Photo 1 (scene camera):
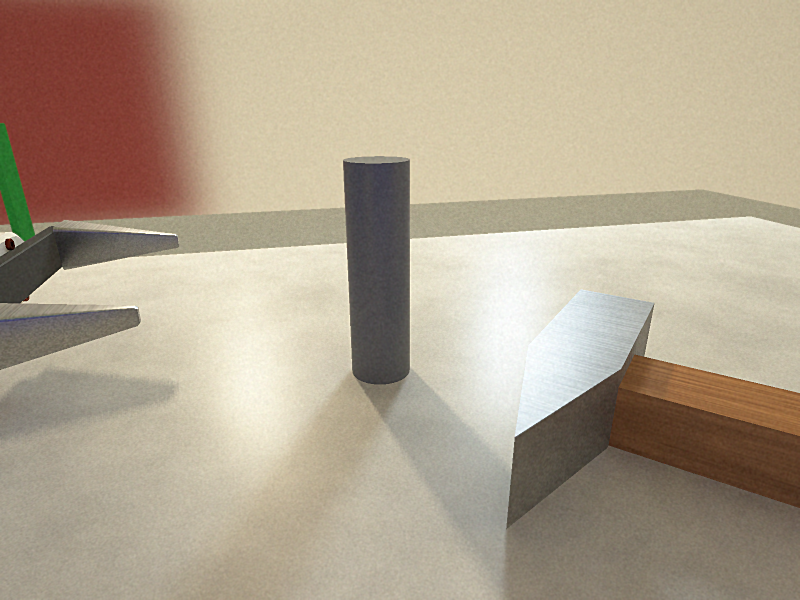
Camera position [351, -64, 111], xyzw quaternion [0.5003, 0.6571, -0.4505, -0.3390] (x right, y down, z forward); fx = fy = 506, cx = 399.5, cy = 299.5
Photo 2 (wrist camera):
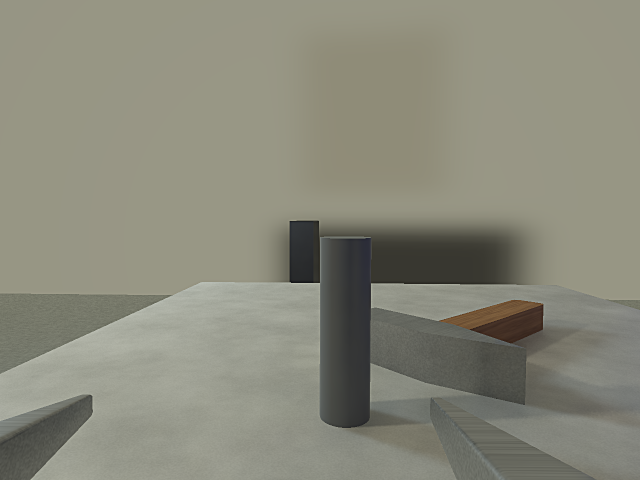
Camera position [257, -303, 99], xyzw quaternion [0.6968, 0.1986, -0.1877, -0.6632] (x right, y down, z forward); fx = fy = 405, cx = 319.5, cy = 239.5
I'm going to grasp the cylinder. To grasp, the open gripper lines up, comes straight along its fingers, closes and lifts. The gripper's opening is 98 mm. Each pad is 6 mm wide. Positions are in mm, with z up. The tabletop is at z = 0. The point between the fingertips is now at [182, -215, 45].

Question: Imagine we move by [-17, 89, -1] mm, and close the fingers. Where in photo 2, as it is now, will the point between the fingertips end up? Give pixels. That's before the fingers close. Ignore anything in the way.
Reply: [349, 329]

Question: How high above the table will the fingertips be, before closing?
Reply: 44 mm

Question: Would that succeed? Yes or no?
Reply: Yes
